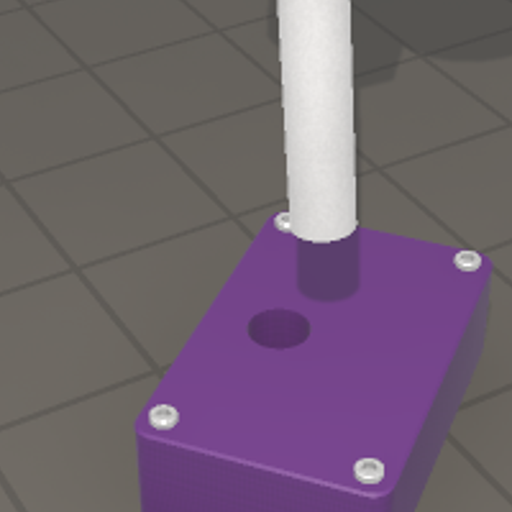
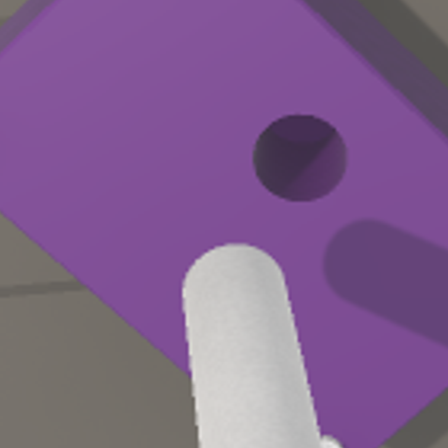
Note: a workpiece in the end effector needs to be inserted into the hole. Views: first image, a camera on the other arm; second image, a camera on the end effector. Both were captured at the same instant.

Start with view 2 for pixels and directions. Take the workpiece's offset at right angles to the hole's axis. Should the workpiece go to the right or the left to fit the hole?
It should go to the right.
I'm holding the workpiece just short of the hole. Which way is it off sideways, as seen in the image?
Left.
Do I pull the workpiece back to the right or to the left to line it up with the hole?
right
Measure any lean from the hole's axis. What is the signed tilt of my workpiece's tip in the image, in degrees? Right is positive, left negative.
-7°
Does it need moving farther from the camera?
No.
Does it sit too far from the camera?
Yes.
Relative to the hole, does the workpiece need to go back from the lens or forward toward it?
Forward toward the lens, 6.4 mm.
